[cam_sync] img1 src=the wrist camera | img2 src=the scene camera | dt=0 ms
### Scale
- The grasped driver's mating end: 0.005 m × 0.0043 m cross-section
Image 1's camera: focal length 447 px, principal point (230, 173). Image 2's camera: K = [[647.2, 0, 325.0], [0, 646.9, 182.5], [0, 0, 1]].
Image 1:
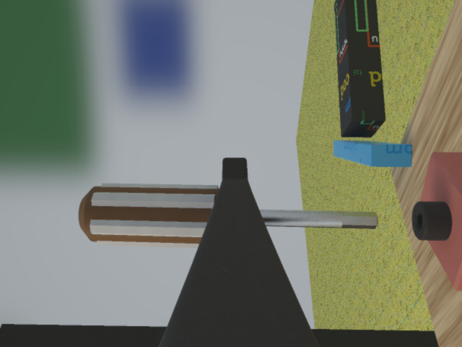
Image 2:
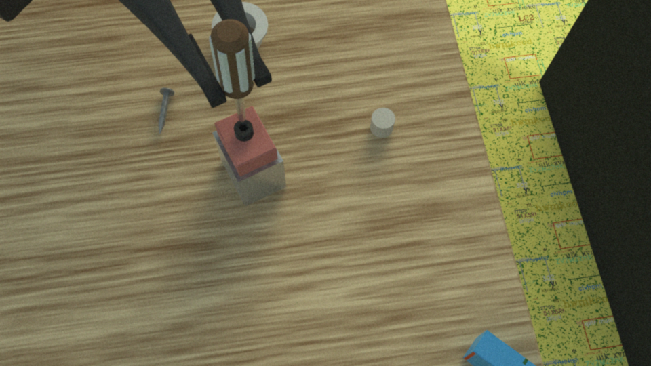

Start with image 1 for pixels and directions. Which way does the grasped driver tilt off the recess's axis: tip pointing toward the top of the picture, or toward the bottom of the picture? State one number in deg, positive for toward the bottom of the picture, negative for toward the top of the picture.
0.9
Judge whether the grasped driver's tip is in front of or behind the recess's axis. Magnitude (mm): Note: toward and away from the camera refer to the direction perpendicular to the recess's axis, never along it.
Behind, 0.6 mm
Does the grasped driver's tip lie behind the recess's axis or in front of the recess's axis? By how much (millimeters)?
Behind, 0.6 mm
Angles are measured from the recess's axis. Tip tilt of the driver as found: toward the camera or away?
As found, the tip is tilted 3.2° toward the camera.
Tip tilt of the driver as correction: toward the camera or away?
As correction, the tip should be tilted 3.2° away from the camera.
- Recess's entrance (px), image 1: (418, 220)
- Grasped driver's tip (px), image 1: (376, 220)
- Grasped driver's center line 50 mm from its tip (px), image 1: (204, 216)
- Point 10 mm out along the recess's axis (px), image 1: (383, 220)
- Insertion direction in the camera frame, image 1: [1.00, 0.01, -0.03]
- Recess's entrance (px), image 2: (243, 127)
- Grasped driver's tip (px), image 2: (241, 118)
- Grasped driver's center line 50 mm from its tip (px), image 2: (235, 73)
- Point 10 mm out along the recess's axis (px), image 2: (241, 119)
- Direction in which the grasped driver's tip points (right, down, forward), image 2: [-0.06, 0.35, 0.94]
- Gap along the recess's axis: 11.8 mm
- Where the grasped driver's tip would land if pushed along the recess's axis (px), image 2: (244, 128)
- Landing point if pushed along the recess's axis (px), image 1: (417, 220)
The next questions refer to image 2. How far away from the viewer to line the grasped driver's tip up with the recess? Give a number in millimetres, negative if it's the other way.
0.3
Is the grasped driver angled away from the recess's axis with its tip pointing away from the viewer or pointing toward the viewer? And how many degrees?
Away, 2.8°
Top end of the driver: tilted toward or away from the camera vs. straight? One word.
toward
